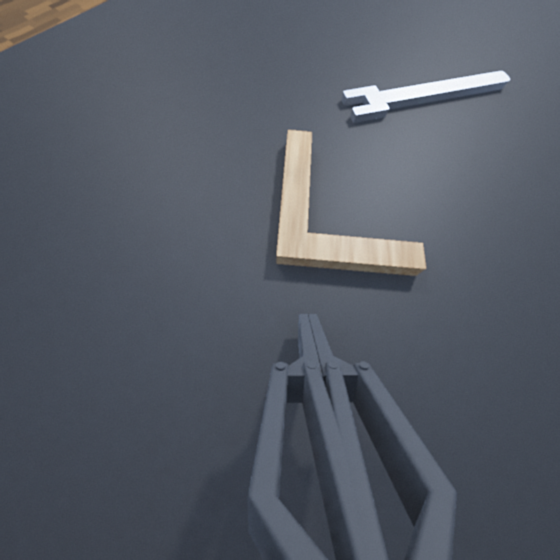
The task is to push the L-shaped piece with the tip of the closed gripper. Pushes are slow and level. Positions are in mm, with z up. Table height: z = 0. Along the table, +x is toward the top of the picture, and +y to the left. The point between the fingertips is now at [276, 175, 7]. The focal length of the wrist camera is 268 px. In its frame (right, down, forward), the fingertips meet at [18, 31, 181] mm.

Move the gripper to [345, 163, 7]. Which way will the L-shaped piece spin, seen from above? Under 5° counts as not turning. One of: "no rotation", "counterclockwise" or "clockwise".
no rotation
